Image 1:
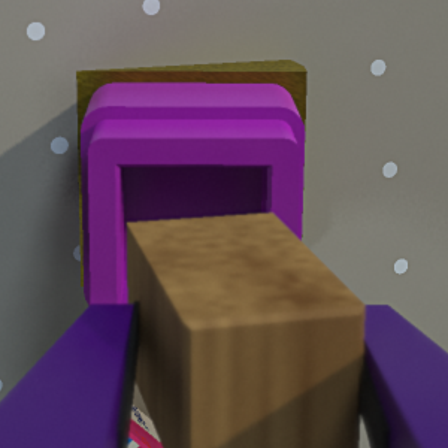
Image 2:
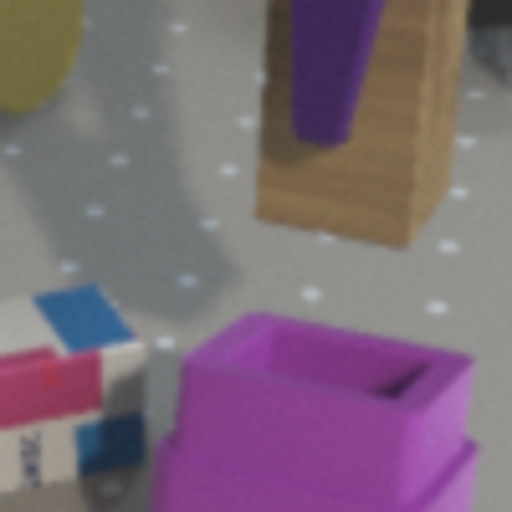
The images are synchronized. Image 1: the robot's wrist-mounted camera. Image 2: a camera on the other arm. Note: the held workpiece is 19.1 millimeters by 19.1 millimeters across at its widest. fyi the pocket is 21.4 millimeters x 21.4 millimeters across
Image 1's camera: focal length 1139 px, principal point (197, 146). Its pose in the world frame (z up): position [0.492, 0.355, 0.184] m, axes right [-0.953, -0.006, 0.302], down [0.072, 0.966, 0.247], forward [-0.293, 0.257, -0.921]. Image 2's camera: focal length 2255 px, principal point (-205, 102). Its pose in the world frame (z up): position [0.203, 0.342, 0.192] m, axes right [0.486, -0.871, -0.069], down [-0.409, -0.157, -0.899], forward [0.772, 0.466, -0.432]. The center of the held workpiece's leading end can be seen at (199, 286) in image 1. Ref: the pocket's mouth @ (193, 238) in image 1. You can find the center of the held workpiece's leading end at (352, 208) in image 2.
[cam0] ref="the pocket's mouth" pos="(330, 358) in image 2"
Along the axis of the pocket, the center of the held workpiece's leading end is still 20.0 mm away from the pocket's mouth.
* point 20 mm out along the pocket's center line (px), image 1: (195, 290)
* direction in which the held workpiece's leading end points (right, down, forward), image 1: [-0.23, -0.24, 0.94]
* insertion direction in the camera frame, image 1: [-0.02, -0.26, 0.97]
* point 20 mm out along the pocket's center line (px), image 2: (349, 206)
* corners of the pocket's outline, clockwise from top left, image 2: (222, 360), (274, 323), (435, 357), (392, 397)
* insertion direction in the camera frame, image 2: [-0.07, 0.98, 0.19]
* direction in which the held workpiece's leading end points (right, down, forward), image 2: [0.02, 0.92, 0.38]
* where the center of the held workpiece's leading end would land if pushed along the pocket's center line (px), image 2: (333, 360)
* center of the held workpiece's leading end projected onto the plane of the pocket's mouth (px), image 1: (196, 235)

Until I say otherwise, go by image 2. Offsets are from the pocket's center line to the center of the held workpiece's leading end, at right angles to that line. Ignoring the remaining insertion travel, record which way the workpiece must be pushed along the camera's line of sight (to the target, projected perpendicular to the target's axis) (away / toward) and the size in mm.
Away, 0.6 mm

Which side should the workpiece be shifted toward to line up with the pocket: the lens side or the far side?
the far side

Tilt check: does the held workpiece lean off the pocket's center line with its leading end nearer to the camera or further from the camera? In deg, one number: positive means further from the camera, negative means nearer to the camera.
+12

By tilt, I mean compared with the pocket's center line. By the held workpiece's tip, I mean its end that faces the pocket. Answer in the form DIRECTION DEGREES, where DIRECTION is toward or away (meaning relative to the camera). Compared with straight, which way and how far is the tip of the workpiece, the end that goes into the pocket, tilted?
away 12

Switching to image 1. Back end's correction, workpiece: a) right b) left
b

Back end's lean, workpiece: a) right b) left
a
